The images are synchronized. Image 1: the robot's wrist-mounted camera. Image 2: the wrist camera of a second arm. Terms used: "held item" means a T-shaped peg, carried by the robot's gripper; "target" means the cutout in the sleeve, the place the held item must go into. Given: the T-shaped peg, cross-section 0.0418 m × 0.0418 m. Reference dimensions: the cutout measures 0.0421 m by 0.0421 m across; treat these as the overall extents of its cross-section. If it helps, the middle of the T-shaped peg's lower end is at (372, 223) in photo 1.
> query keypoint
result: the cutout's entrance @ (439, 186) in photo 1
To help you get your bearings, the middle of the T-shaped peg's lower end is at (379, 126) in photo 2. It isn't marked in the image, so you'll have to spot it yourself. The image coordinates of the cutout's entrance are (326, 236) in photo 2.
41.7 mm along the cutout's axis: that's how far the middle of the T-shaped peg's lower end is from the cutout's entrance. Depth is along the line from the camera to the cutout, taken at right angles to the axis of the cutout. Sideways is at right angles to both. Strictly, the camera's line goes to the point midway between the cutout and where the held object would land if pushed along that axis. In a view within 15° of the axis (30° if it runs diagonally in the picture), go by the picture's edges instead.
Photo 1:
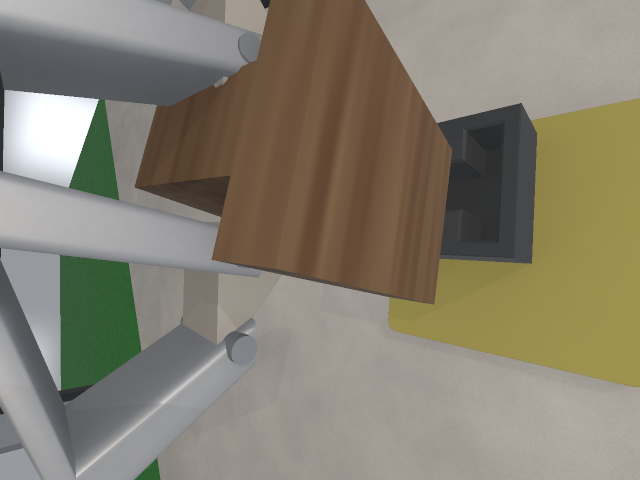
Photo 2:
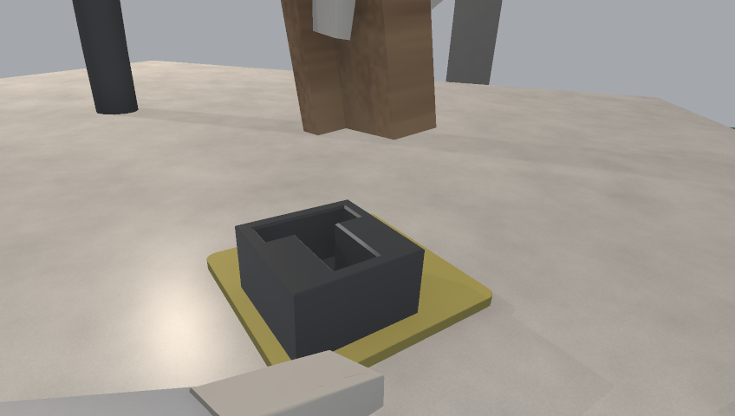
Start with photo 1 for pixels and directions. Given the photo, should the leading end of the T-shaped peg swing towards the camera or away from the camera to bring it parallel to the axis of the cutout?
Towards
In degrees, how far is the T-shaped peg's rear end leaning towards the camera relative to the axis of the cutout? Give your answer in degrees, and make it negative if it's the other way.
3
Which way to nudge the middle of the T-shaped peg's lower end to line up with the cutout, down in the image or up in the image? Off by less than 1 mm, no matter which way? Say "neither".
Up
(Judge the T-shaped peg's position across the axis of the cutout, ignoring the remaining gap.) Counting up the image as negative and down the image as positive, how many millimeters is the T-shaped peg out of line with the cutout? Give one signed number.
+20.1 mm
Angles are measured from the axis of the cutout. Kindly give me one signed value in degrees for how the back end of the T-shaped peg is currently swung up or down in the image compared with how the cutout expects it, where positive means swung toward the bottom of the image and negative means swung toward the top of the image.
-8°
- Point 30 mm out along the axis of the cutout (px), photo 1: (402, 164)
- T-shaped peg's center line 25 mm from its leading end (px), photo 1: (324, 195)
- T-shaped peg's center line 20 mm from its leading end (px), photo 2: (373, 69)
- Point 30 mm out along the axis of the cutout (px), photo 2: (326, 163)
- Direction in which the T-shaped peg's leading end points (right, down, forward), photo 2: [0.11, 0.91, 0.40]
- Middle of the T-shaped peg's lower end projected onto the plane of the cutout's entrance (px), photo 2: (373, 226)
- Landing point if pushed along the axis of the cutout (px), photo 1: (430, 239)
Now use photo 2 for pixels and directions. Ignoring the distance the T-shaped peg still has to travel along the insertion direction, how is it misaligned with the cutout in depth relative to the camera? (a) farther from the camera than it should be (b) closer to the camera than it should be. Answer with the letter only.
a
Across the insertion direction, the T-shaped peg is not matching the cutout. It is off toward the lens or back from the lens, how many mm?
Back from the lens, 9.9 mm.
